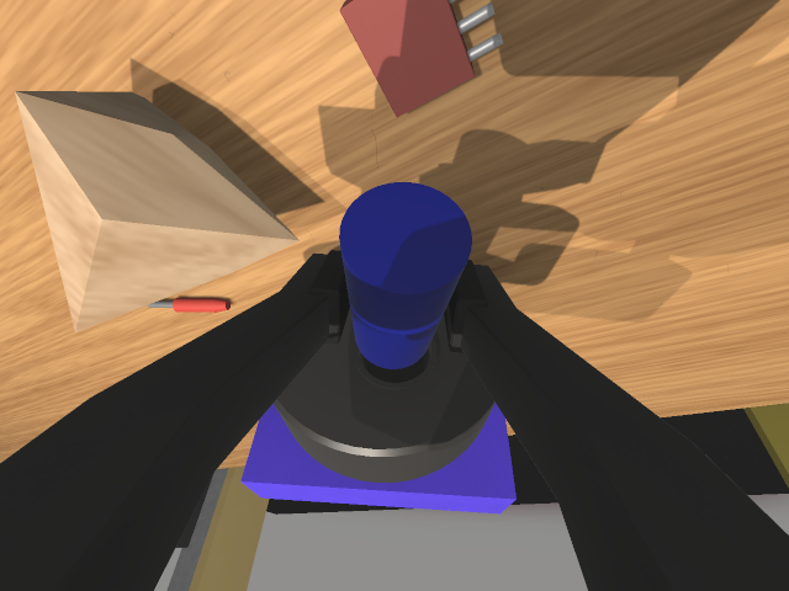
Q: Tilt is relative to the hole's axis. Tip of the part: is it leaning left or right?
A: Left.
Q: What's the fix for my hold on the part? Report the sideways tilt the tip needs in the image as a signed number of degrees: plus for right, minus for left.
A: 3°
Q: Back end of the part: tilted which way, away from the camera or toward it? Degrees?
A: Toward the camera, 15°
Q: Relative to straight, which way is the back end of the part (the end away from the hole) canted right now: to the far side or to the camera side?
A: Camera side
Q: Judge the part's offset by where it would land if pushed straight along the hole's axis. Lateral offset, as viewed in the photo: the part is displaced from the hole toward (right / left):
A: Left
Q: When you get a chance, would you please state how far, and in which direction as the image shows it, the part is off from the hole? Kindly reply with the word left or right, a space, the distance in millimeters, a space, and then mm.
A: left 1 mm
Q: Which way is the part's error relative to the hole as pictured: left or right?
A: Left
